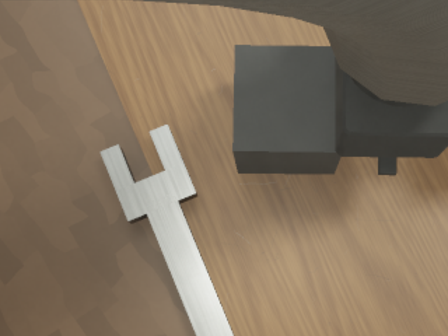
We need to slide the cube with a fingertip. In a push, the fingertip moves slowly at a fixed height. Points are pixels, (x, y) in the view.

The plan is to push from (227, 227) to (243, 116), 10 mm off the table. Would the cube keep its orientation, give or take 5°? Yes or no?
No
